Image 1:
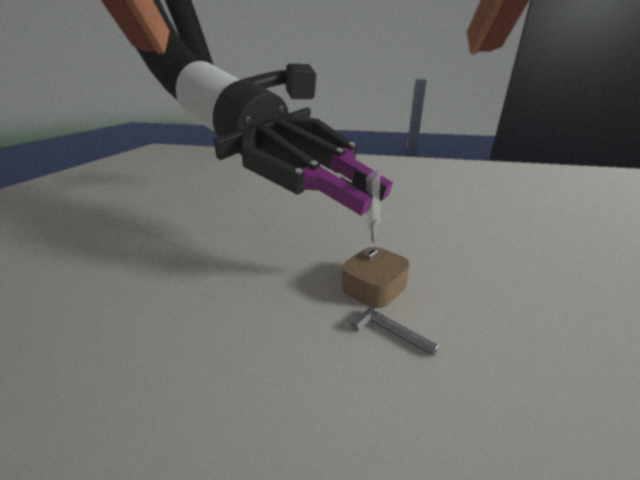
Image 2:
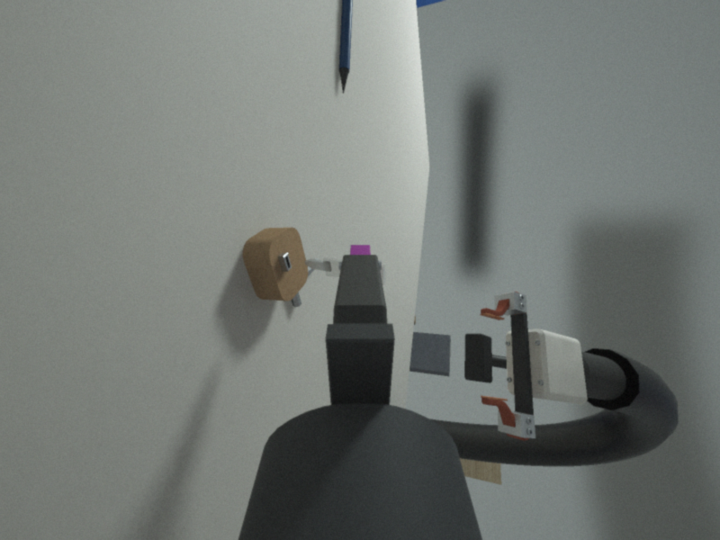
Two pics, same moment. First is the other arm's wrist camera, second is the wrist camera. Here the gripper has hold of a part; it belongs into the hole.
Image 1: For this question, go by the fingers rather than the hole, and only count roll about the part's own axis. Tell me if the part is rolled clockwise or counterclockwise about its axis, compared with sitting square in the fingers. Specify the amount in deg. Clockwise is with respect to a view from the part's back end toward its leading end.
Can't tell exactly from this view: somewhere between 7.0° clockwise and 21.0° counterclockwise. I'd look again from closer, or from another side.
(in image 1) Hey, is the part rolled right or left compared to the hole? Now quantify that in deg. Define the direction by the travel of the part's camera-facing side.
Unclear from this view: somewhere between 9.0° left and 20.0° right. I'd look again from closer, or from another side.
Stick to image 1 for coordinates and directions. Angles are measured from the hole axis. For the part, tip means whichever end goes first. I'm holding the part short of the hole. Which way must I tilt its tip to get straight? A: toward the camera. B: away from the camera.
A
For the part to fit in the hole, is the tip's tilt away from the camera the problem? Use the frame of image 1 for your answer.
Yes
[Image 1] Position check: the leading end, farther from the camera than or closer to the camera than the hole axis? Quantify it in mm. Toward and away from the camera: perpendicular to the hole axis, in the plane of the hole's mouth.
3.2 mm closer
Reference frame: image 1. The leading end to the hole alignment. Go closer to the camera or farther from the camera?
farther
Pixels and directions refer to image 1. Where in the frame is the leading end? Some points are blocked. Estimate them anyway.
(374, 241)
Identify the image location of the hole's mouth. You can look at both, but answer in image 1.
(371, 252)
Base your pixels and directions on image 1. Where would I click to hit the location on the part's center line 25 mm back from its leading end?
(373, 213)
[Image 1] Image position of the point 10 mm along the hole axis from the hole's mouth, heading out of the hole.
(372, 240)
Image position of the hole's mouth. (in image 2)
(287, 262)
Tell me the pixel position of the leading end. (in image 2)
(305, 262)
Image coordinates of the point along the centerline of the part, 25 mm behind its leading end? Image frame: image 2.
(340, 268)
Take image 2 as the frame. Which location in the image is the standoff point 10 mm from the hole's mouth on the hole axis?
(301, 262)
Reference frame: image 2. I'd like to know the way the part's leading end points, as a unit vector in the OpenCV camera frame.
[-0.96, -0.14, 0.25]
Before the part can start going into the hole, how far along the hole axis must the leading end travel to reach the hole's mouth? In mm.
11.1 mm
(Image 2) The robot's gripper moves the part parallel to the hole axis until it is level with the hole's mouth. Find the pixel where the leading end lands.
(290, 262)
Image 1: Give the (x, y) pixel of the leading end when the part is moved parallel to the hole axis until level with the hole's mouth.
(373, 254)
